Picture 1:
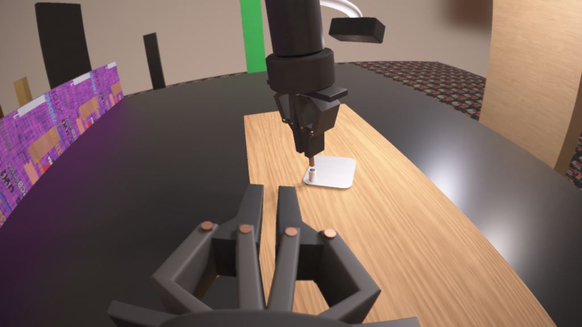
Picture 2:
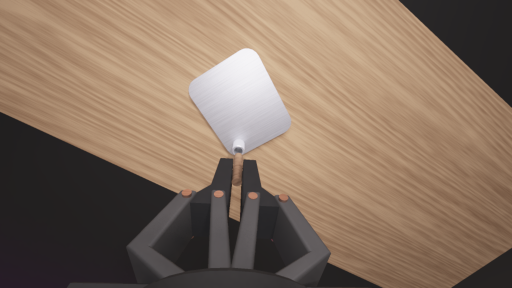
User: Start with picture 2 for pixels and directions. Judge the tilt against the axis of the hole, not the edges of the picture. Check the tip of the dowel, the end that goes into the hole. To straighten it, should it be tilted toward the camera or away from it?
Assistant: Away from it
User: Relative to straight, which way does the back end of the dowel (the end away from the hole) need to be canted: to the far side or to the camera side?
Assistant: Camera side
